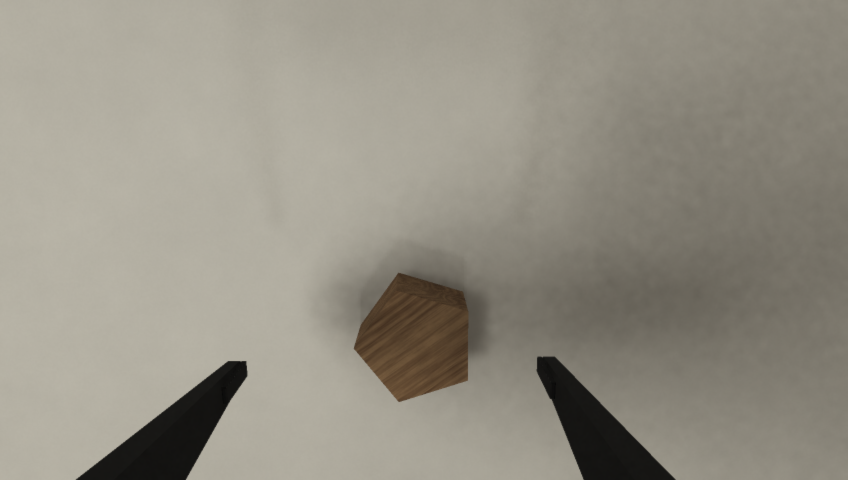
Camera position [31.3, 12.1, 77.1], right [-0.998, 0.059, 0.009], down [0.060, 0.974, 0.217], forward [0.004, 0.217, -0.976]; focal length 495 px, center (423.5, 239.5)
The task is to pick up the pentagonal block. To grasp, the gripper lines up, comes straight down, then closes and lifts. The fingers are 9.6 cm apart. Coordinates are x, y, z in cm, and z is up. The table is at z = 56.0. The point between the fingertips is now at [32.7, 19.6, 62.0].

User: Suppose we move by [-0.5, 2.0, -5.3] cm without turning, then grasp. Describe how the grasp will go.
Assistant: It's held firmly, and lifts cleanly.

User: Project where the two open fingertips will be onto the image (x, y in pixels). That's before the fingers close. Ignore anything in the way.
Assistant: [304, 352] and [519, 349]
